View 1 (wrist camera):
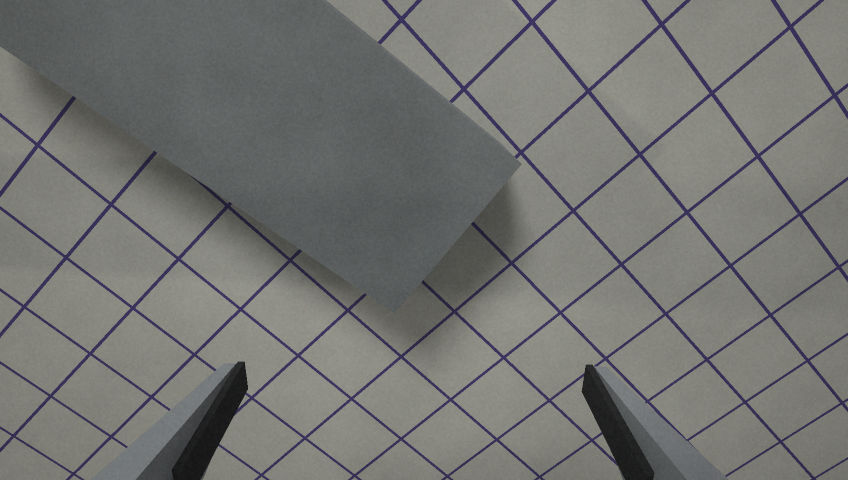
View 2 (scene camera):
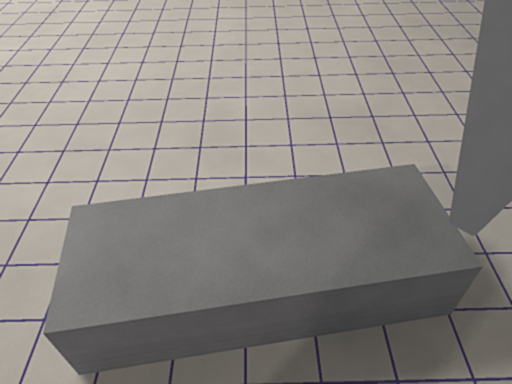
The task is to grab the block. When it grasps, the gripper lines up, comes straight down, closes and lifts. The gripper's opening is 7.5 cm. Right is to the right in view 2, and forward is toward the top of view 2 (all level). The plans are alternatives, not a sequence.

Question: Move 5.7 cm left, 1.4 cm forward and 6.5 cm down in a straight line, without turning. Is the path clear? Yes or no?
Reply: No

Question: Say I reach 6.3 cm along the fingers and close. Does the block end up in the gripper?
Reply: No.

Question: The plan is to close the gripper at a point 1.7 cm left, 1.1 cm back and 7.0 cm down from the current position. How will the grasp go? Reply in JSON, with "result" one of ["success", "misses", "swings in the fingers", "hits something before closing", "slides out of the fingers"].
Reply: {"result": "slides out of the fingers"}

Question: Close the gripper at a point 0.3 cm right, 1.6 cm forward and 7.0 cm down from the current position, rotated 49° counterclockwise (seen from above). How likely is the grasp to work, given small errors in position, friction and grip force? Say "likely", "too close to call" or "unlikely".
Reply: unlikely

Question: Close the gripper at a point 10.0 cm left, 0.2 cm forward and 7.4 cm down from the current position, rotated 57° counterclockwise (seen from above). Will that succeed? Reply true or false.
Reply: true

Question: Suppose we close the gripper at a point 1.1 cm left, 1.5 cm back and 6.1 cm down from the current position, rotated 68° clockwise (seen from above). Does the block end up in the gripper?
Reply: No
